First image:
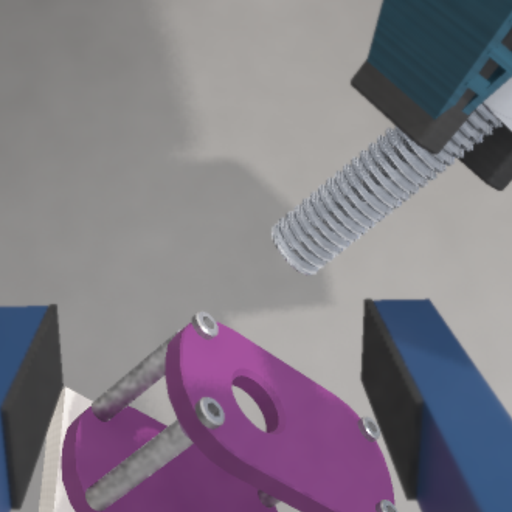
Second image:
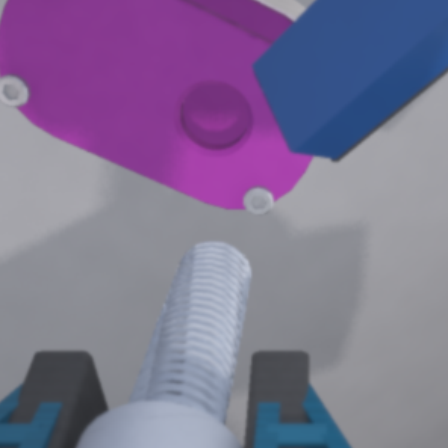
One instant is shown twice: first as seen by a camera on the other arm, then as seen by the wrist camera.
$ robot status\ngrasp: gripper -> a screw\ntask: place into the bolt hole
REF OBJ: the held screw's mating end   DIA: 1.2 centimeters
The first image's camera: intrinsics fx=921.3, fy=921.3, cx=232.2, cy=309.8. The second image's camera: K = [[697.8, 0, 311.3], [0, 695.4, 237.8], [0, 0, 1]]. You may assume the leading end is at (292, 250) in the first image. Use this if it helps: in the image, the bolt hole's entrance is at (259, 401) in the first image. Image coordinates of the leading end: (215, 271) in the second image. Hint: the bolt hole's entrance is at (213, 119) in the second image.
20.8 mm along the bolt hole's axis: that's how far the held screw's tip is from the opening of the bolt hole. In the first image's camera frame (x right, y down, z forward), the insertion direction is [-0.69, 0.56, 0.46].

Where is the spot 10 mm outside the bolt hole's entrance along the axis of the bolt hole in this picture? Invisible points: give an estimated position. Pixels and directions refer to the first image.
(298, 372)
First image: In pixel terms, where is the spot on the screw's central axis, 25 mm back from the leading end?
(398, 163)
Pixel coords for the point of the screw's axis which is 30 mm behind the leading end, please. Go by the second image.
(183, 389)
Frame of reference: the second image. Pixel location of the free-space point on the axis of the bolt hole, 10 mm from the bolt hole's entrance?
(205, 137)
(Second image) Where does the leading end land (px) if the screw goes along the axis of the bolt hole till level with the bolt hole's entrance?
(228, 217)
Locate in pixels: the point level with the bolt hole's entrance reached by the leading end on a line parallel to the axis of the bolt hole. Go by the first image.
(214, 314)
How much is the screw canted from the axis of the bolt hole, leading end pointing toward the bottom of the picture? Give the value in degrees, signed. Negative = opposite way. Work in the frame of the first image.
-0.3
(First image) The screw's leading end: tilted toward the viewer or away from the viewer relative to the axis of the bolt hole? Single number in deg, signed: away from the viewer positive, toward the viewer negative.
-0.4
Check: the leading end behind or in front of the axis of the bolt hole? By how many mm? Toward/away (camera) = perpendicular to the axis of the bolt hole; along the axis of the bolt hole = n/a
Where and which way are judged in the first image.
behind, 7.1 mm
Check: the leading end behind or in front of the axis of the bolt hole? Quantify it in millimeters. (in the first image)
behind, 7.1 mm
